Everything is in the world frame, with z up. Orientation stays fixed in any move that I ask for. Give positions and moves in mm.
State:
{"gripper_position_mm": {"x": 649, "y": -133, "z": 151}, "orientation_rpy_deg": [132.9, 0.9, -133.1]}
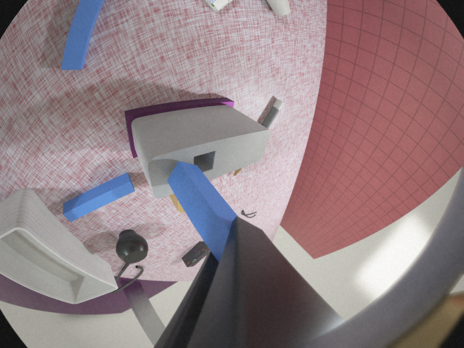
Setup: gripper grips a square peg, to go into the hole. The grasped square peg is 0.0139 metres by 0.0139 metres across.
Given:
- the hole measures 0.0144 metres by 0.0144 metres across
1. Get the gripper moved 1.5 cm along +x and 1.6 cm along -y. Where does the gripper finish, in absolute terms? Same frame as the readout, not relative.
{"x": 664, "y": -149, "z": 151}
